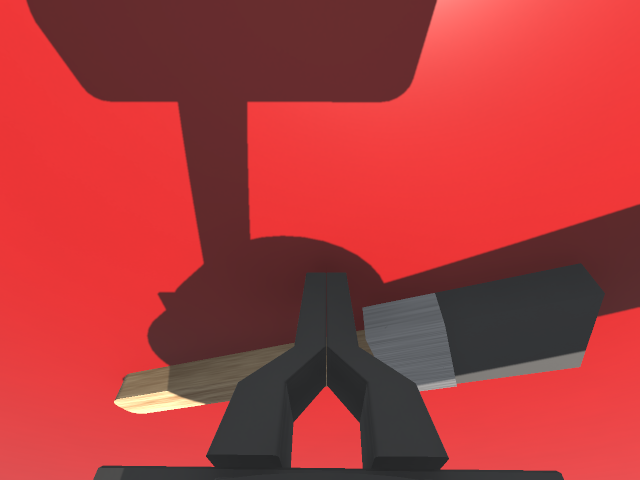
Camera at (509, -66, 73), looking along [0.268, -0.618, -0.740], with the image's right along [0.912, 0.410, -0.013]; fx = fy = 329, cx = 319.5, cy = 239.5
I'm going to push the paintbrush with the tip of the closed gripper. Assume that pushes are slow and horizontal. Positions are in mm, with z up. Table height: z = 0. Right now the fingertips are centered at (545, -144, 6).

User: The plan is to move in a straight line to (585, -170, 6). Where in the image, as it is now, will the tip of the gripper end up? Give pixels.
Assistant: (386, 358)

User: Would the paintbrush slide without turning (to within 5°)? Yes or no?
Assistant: No
